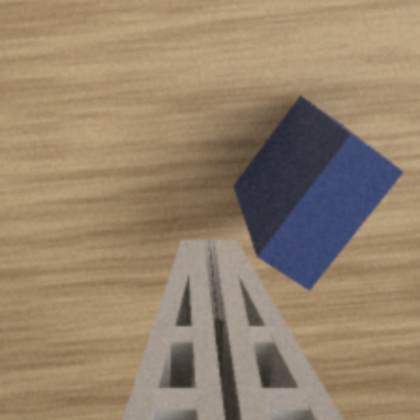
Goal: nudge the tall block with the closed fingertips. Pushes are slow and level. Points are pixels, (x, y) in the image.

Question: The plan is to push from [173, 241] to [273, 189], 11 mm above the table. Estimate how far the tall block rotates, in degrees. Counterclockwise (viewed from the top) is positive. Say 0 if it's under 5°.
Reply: 20
